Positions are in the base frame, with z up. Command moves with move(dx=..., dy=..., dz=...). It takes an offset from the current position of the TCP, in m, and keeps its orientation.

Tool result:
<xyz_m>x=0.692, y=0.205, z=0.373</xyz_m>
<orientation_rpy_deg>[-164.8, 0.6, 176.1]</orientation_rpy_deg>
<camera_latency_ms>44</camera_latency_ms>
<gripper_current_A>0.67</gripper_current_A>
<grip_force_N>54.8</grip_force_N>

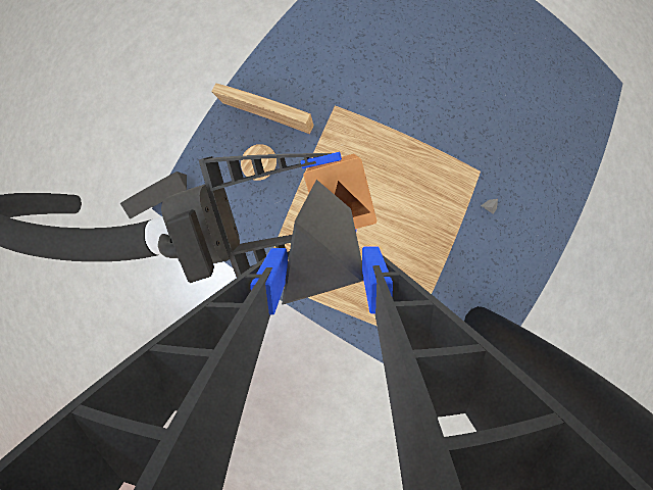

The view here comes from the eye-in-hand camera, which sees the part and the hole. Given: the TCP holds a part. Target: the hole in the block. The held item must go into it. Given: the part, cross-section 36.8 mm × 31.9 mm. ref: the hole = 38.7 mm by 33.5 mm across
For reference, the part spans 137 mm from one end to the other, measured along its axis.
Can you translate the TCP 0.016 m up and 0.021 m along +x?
move(dx=0.021, dy=0.000, dz=0.016)
